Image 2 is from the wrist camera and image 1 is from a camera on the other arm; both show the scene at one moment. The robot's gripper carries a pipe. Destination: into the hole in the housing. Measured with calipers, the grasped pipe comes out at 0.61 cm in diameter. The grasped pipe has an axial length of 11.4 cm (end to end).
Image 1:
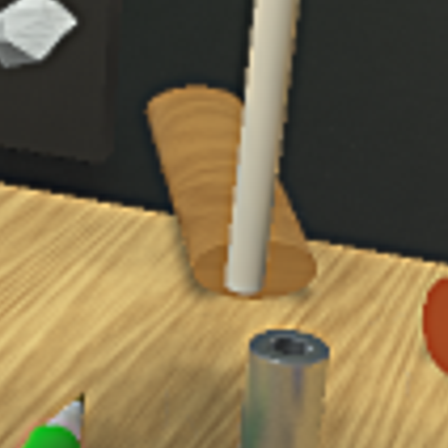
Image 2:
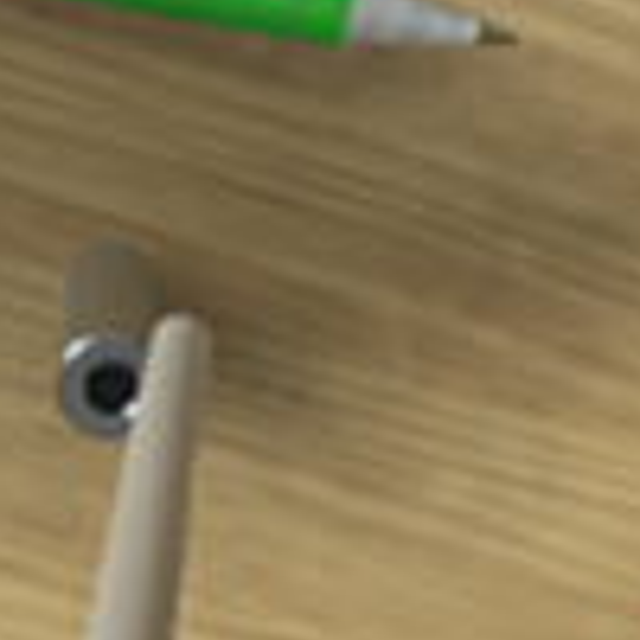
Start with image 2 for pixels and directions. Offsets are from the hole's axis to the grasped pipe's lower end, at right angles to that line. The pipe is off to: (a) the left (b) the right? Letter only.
b
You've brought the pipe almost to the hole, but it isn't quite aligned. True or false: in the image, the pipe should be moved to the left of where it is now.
True
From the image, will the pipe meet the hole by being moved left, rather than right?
Yes
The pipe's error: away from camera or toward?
Toward the camera.
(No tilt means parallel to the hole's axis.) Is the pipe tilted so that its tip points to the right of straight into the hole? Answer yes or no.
yes
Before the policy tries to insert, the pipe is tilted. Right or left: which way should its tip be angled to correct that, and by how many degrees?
Left, 5.5 degrees
